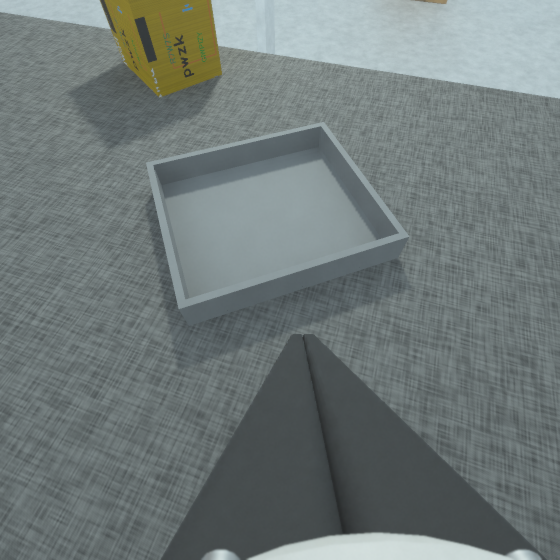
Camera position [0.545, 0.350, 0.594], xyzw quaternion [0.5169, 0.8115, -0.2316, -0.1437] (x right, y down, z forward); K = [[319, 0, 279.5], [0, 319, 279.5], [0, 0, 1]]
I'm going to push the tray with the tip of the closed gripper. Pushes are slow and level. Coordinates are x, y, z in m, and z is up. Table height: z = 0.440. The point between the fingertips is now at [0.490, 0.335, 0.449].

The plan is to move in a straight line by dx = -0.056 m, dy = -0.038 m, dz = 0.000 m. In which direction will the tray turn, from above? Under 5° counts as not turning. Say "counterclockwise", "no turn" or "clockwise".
no turn

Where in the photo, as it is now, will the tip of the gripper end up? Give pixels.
[279, 231]
